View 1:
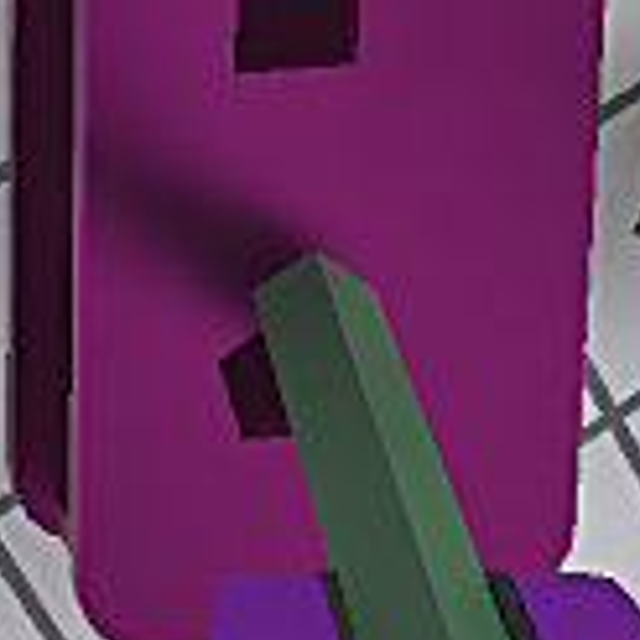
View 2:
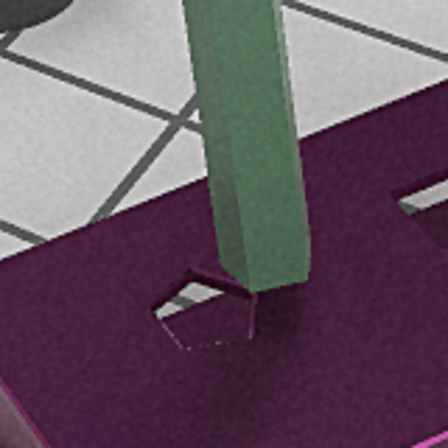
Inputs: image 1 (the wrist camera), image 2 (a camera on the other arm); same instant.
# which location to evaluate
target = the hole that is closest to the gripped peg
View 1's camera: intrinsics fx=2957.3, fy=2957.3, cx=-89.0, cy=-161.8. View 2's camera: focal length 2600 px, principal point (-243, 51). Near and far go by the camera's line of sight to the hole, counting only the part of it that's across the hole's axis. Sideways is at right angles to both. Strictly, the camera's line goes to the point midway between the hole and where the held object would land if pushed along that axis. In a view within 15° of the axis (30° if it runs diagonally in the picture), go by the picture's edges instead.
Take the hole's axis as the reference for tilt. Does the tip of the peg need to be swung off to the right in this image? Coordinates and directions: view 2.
No.
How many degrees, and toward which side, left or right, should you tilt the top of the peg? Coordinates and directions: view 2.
8 degrees, right
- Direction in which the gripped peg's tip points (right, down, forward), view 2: [0.21, 0.84, 0.50]
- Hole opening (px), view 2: (205, 308)
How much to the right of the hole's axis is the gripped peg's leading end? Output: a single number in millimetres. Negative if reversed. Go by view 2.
6.0
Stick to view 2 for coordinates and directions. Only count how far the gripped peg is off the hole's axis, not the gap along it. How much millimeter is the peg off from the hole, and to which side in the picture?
6.0 mm to the right
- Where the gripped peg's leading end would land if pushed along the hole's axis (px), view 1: (297, 292)
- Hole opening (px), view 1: (286, 378)
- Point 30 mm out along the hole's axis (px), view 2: (210, 83)
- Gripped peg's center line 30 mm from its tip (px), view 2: (234, 2)
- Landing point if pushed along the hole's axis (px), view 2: (268, 287)
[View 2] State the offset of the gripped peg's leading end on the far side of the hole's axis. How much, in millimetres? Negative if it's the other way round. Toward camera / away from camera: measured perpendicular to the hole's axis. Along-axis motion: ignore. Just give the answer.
3.2
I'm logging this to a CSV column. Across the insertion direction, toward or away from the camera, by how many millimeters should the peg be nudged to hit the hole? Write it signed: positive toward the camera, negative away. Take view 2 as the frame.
3.2
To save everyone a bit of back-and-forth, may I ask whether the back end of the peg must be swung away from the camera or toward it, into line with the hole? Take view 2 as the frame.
Toward
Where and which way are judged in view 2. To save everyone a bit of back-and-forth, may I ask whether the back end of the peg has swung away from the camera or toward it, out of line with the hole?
Away
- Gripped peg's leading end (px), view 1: (312, 310)
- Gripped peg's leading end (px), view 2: (269, 263)
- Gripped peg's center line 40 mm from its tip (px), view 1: (403, 585)
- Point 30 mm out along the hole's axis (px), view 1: (443, 564)
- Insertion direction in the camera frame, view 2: [0.10, 0.75, 0.66]
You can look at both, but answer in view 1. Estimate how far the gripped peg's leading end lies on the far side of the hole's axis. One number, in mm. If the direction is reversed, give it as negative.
-4.9
